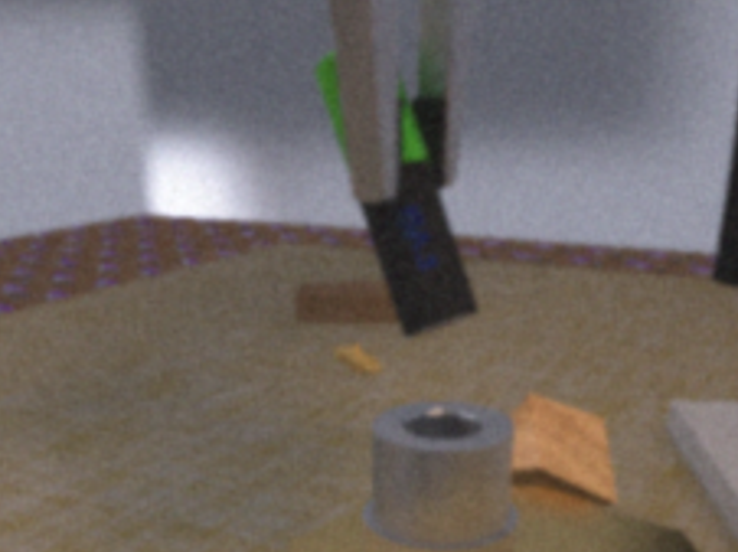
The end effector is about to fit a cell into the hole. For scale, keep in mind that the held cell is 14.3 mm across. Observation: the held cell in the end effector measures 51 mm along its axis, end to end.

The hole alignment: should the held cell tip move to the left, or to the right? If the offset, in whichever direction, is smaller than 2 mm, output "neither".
neither

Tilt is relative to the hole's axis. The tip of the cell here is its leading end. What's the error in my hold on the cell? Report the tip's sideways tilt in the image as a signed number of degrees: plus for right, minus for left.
20.4°

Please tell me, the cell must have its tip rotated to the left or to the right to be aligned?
To the left.

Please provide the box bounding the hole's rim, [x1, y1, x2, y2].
[404, 411, 481, 438]

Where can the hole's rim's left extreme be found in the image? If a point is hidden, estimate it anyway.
[404, 423]

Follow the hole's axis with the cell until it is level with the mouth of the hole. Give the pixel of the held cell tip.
[438, 427]

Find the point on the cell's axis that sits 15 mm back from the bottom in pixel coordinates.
[415, 246]

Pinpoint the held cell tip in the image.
[441, 325]

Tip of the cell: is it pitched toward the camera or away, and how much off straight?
Toward, 18.7°

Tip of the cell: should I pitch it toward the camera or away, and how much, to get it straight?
Away, 18.7°

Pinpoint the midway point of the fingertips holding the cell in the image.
[406, 193]

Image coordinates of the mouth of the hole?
[442, 424]
